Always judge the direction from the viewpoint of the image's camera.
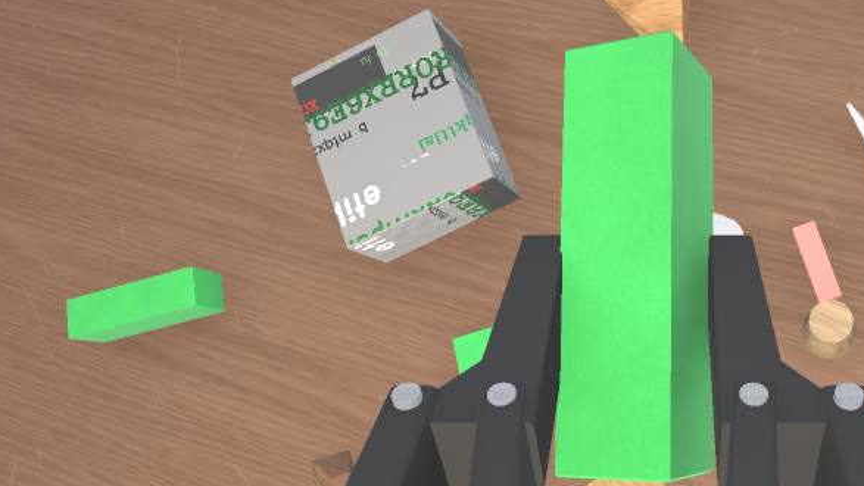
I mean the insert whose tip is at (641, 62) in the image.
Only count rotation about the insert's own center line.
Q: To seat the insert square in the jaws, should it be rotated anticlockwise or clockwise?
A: Clockwise
